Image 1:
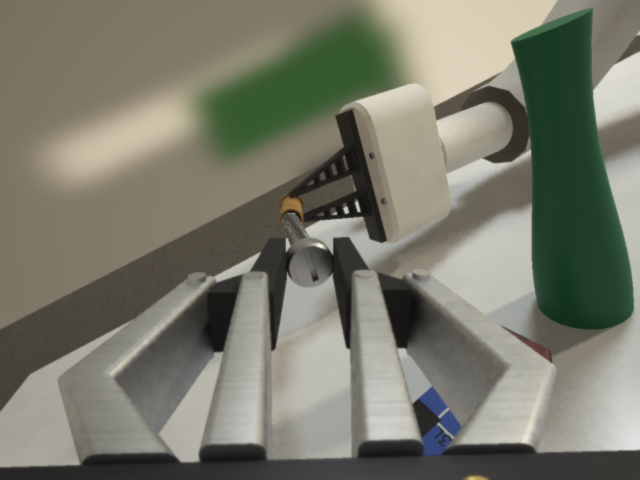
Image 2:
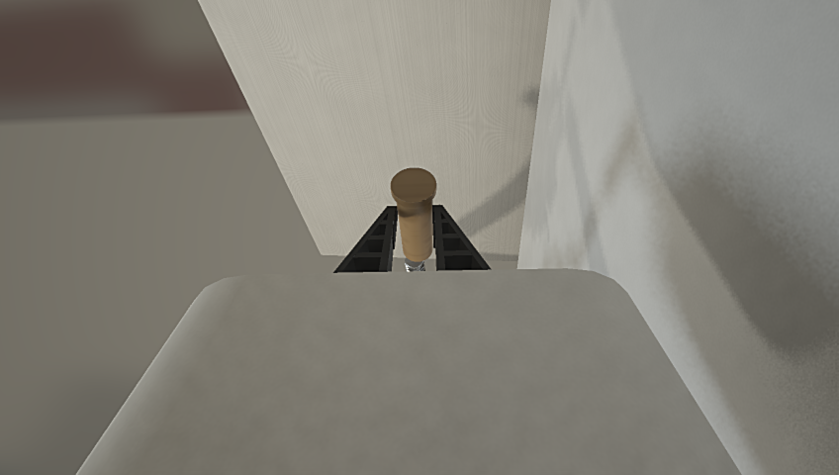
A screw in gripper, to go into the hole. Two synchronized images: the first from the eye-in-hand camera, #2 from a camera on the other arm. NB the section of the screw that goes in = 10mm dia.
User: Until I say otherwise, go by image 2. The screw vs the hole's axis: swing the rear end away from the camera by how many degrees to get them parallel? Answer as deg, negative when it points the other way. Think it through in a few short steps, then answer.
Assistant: Leading end at (414, 259)
10 mm back along its center line: (416, 271)
If it were straight, that would be at (415, 269)
The difference has a component of 1.9 px toward the camera
At about 1.69 px/mm, that's 1.9 / 1.69 = 1.1 mm
Its rear end leans asin(1.1 / 10) = 6° that way, so its leading end points away from the camera
Answer: 6
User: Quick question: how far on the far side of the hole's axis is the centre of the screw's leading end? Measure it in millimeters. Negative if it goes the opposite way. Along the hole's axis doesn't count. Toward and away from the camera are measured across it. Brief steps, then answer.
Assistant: Image 2: leading end at (414, 259), hole at (417, 249)
Image 1: leading end at (290, 220), hole at (291, 219)
Let g be the gap along the axis, d the offset away from image 2's camera, and s the offset to the right in image 2
s ≈ -2.2 mm
In image 2 it looks 5.2 mm out along the axis: 0.53 g - 0.85 d - 0.01 s = 5.2
In image 1 it looks -0.7 mm across the axis (right is positive): -0.97 d + 0.25 s = -0.7
Solving: g = 10.0 mm, d = 0.2 mm
Answer: 0.2
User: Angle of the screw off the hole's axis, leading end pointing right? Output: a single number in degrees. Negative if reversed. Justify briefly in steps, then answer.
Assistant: Leading end at (414, 259)
10 mm back along its center line: (416, 271)
If it were straight, that would be at (415, 269)
The difference has a component of 1.1 px right
At about 1.91 px/mm, that's 1.1 / 1.91 = 0.6 mm
Its rear end leans asin(0.6 / 10) = 3° that way, so its leading end points left
Answer: -3
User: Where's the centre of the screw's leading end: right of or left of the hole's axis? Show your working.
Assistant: Leading end at (414, 259), hole at (417, 249)
Gap along the axis ≈ 10.2 mm
Pushed straight in, it lands at (413, 249)
Its miss has a component of 4.5 px left
Scale that way ≈ 2.09 px/mm
Offset = 4.5 / 2.09 = 2.2 mm
Answer: left
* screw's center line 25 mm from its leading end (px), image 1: (296, 233)
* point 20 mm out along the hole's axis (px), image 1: (291, 228)
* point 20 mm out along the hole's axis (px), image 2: (419, 269)
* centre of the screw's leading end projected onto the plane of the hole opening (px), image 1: (290, 216)
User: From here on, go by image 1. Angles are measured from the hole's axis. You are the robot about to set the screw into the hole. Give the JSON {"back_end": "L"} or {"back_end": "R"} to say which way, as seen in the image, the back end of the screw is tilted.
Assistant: {"back_end": "R"}
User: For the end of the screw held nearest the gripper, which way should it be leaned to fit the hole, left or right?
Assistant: left
